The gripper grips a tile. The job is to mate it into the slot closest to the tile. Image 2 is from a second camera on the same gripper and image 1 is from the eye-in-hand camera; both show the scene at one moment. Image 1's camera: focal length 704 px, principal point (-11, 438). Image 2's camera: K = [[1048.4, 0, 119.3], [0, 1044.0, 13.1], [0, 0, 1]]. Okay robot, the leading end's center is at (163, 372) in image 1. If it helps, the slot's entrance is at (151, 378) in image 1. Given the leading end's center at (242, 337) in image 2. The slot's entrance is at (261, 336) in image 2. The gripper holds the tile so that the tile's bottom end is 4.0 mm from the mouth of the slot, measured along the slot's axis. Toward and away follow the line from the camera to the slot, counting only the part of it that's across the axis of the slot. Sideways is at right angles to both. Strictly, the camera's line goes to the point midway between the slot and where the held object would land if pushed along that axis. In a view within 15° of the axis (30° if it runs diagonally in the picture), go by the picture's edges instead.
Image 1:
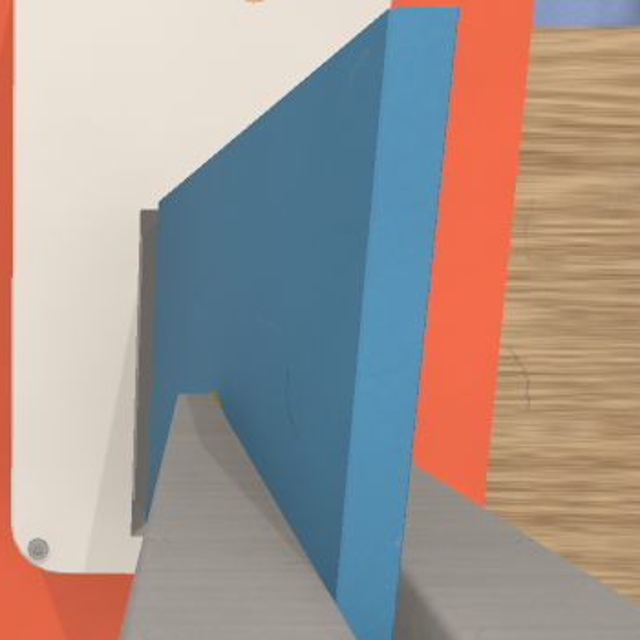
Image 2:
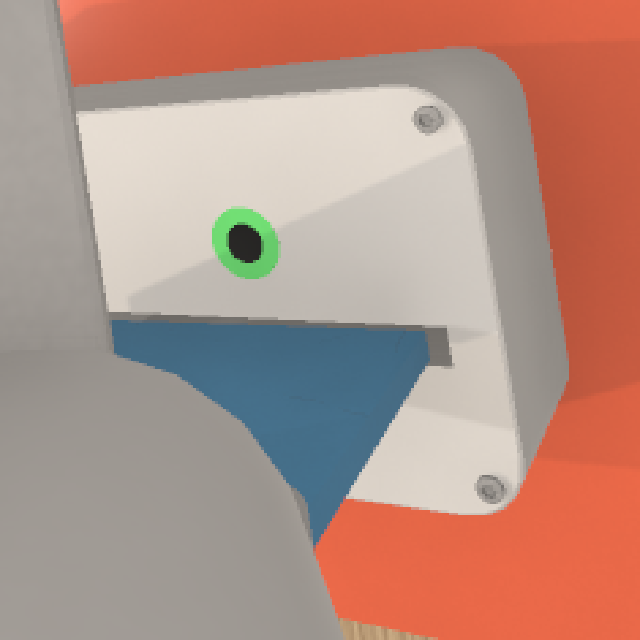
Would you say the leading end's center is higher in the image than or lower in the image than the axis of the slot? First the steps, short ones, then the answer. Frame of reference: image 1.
Leading end at (163, 372), slot at (151, 378)
Gap along the axis ≈ 4.0 mm
Pushed straight in, it lands at (159, 371)
Its miss has a component of 6.9 px up in the image
Scale that way ≈ 5.11 px/mm
Offset = 6.9 / 5.11 = 1.4 mm
Answer: Higher
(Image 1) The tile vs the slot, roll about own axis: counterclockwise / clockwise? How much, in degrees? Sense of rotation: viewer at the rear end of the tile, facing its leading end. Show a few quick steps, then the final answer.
Across its leading end, its midline runs from (157, 529) to (171, 201)
Matched to the slot, that would run from (157, 529) to (171, 201)
So it's rolled about 0°
Answer: 0°
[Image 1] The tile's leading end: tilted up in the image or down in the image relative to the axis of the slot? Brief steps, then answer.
Leading end at (163, 372)
50 mm back along its center line: (244, 406)
If it were straight, that would be at (250, 391)
The difference has a component of 14.6 px down in the image
At about 8.3 px/mm, that's 14.6 / 8.3 = 1.8 mm
Its rear end leans asin(1.8 / 50) = 2° that way, so its leading end points up in the image
Answer: Up
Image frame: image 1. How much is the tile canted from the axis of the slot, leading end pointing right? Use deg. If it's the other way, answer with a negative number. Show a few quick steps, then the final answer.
Leading end at (163, 372)
50 mm back along its center line: (244, 406)
If it were straight, that would be at (250, 391)
The difference has a component of 6.0 px left
At about 8.41 px/mm, that's 6.0 / 8.41 = 0.7 mm
Its rear end leans asin(0.7 / 50) = 1° that way, so its leading end points right
Answer: +1
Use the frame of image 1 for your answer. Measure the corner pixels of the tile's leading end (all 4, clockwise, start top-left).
(158, 201), (183, 201), (168, 530), (145, 529)
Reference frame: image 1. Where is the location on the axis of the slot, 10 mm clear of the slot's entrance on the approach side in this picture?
(162, 381)
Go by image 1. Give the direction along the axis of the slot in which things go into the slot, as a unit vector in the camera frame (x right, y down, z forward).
[0.04, -0.14, 0.99]
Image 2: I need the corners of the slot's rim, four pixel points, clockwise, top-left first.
(104, 311), (446, 327), (453, 367), (110, 344)
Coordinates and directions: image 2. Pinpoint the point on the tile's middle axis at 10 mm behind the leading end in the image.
(216, 362)
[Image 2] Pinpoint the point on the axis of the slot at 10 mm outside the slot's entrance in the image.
(234, 360)
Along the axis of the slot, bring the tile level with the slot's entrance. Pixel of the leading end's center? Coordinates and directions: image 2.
(253, 327)
